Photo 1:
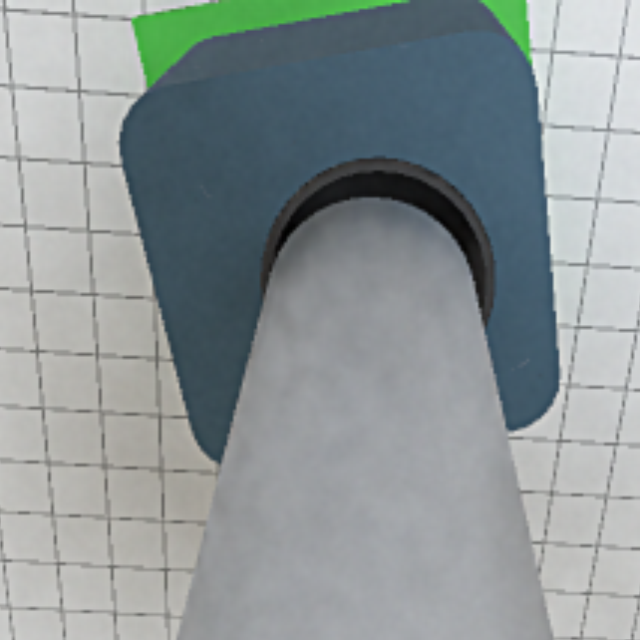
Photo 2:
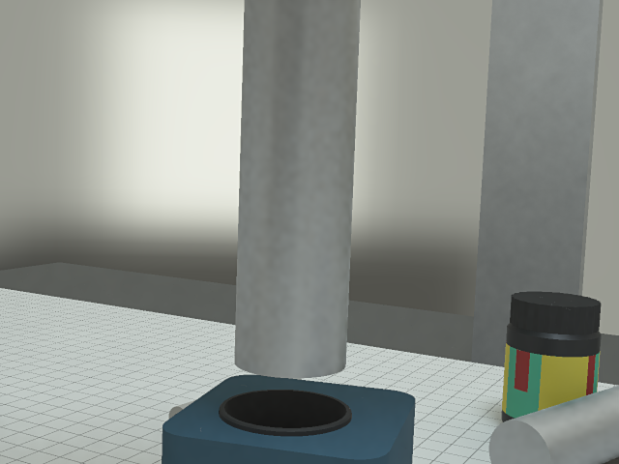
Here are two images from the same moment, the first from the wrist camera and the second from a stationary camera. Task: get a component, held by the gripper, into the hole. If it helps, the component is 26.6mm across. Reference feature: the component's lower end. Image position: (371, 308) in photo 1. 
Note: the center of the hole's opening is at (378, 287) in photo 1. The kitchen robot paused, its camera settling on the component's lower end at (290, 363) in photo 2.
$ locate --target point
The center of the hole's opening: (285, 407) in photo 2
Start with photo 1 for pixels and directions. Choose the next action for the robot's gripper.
It's lined up and straight, so push it straight in.
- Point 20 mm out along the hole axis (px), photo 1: (378, 333)
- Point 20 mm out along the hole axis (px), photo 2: (288, 325)
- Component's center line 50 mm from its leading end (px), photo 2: (297, 152)
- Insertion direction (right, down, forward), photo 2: [-0.04, 0.99, 0.10]
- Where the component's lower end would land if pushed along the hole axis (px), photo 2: (288, 407)
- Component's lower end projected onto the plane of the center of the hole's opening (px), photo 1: (371, 284)
